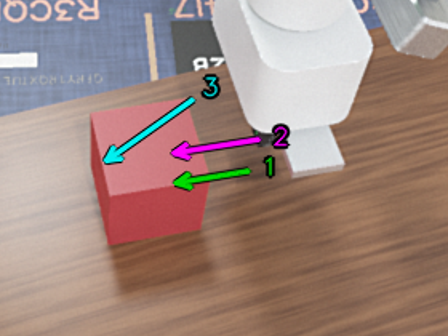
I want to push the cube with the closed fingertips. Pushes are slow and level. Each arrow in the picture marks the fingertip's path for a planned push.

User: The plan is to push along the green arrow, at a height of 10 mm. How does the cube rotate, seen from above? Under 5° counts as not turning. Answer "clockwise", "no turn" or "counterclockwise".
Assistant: no turn
